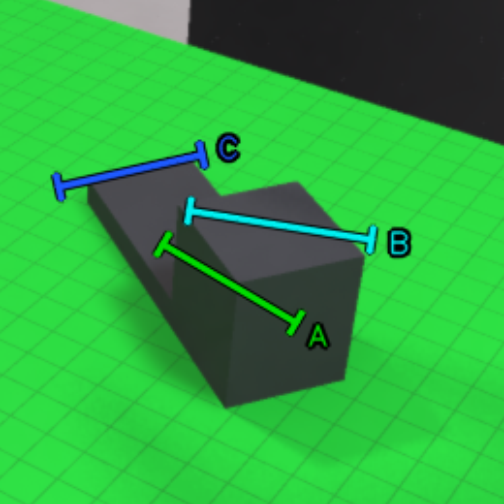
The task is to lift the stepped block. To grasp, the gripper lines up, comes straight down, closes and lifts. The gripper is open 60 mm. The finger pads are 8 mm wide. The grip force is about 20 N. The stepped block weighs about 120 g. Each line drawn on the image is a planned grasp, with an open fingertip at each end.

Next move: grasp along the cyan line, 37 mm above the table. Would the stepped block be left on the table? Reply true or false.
true
